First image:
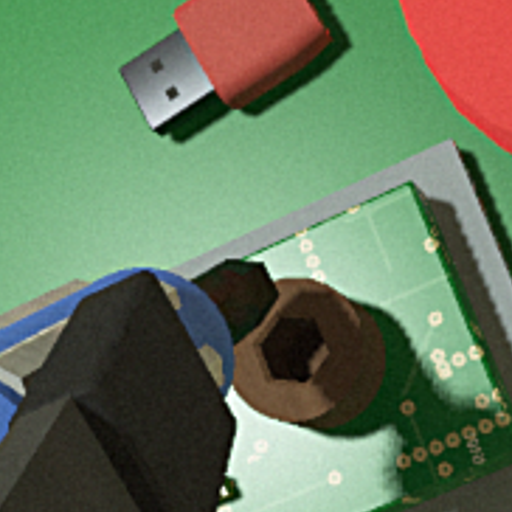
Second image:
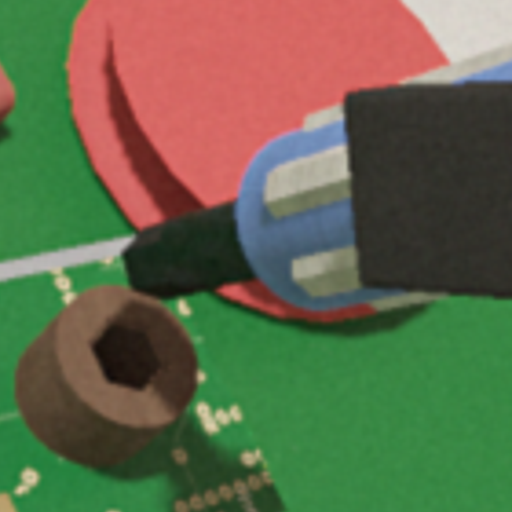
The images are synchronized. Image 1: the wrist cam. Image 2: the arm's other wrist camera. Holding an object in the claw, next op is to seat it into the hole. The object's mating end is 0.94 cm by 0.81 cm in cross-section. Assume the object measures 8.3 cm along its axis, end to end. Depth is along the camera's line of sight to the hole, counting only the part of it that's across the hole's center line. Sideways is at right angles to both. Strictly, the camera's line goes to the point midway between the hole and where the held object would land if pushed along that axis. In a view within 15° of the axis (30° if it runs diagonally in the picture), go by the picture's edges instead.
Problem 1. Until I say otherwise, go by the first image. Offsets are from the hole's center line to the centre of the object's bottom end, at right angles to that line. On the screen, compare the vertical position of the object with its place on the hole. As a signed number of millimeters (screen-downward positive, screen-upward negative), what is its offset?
-4.1 mm
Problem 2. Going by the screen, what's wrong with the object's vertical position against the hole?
It's high
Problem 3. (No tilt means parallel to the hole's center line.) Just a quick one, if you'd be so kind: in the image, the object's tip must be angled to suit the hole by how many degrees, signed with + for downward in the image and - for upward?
+18.3°
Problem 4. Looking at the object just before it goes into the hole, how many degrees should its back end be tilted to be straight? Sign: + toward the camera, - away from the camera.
-10.7°
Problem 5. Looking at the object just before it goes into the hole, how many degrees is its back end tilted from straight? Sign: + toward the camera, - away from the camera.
+10.7°
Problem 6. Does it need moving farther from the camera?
No.
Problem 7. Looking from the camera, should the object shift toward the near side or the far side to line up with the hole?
Near side
